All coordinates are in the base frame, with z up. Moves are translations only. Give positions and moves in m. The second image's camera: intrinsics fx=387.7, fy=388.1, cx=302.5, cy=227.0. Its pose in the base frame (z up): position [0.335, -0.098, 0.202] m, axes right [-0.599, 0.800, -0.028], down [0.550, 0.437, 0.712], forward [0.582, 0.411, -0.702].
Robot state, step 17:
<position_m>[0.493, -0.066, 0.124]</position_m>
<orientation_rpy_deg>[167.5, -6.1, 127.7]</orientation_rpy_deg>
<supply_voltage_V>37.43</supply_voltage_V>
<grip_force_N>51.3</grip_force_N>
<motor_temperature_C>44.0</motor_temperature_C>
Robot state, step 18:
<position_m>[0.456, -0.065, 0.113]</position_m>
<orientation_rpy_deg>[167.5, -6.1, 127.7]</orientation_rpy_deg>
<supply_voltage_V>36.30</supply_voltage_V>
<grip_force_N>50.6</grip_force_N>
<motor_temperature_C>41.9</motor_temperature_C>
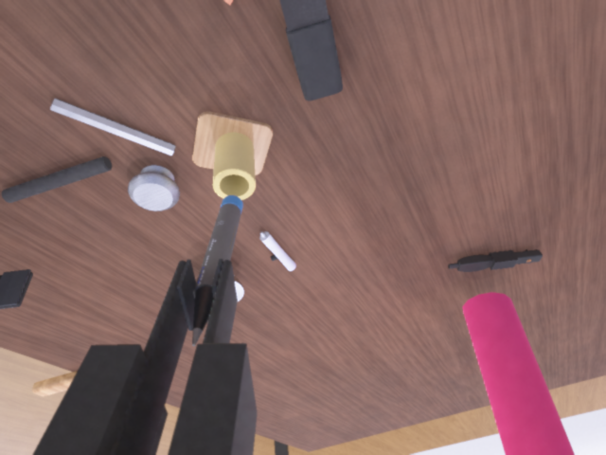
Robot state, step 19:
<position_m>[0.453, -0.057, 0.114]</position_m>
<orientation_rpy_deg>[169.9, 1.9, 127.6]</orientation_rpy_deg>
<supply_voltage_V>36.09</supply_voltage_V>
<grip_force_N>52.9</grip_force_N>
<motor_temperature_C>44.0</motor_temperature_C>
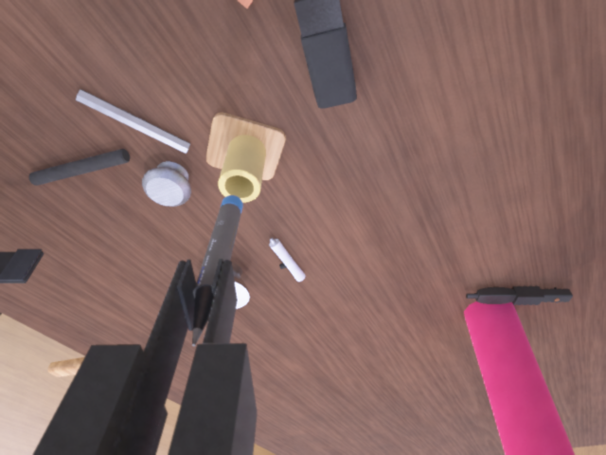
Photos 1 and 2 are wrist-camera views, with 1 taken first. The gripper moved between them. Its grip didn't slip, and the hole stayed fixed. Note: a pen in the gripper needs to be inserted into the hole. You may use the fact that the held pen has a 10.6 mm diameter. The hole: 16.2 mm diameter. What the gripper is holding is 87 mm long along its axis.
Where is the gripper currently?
[0.453, -0.057, 0.114]

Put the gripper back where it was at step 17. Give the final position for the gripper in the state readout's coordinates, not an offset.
[0.493, -0.066, 0.124]
